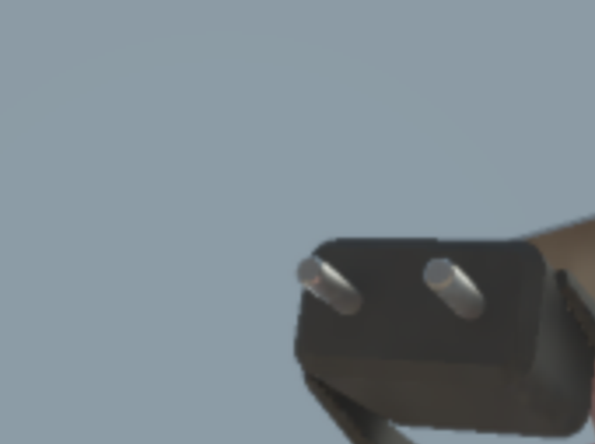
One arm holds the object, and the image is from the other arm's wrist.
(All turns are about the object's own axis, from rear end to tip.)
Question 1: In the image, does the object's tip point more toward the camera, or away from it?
Toward
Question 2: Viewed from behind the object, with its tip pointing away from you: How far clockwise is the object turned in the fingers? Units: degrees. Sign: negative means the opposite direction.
-23
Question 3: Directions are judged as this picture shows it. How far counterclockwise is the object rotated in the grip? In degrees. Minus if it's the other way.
-23
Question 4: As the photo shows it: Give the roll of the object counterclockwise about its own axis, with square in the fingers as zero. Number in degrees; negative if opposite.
-23
